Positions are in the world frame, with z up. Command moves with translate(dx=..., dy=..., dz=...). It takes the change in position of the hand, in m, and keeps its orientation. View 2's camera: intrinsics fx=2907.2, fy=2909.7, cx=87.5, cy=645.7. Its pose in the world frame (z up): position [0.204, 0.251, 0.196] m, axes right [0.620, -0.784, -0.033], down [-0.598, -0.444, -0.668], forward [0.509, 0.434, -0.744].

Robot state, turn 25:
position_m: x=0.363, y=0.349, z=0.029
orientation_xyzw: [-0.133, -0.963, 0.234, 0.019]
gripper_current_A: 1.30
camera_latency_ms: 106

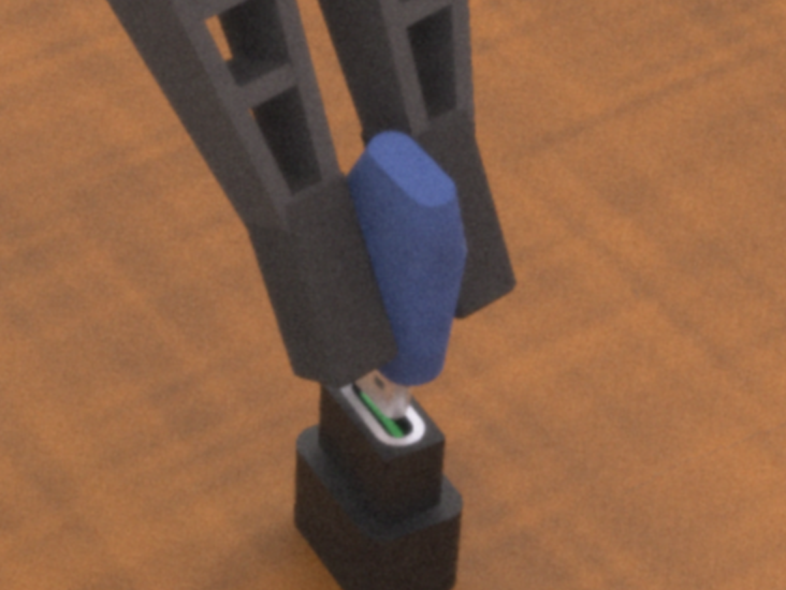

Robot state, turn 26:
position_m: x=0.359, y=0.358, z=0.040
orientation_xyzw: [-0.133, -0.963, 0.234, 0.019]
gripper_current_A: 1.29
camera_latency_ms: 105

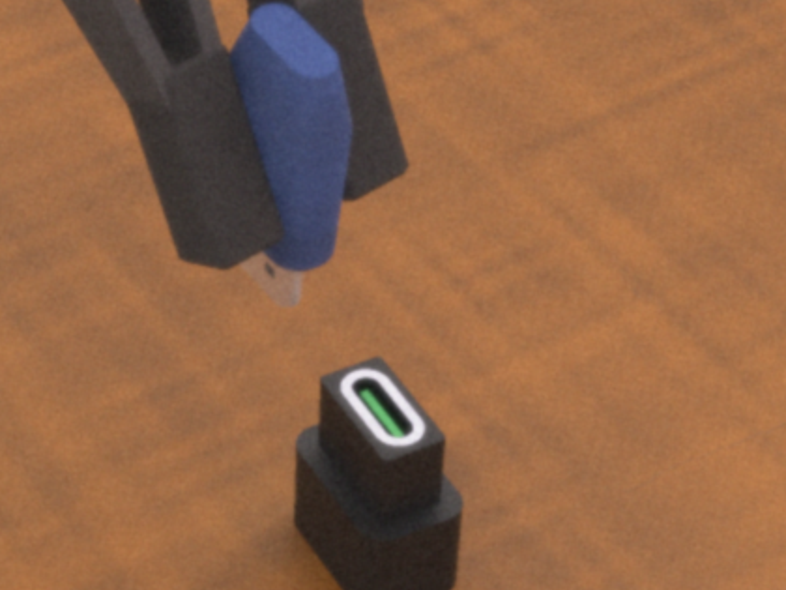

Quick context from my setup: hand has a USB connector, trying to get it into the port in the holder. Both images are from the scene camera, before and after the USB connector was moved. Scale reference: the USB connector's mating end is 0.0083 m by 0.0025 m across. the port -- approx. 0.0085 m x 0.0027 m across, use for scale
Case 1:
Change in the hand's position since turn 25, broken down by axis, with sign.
x=-0.004, y=0.009, z=0.011
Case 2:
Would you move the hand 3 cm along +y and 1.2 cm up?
translate(dx=0.000, dy=0.030, dz=0.012)
